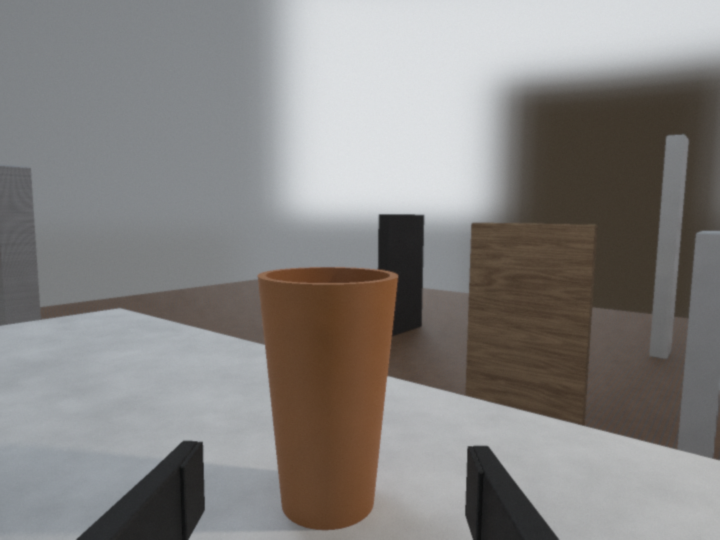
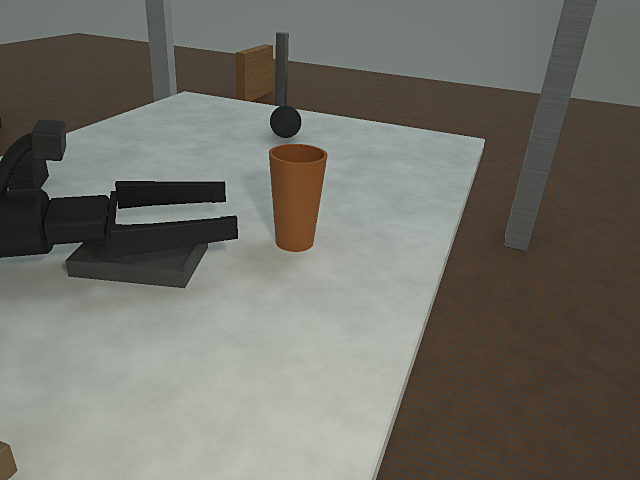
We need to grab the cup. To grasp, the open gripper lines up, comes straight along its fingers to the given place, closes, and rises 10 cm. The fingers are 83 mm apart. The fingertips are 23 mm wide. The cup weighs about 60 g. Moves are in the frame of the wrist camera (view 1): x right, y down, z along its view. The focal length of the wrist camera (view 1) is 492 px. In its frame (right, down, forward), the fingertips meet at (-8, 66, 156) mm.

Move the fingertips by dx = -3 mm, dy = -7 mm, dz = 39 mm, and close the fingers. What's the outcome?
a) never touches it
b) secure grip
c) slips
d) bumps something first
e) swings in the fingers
a

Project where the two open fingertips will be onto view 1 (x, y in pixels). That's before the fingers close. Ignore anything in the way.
(228, 416) and (438, 420)
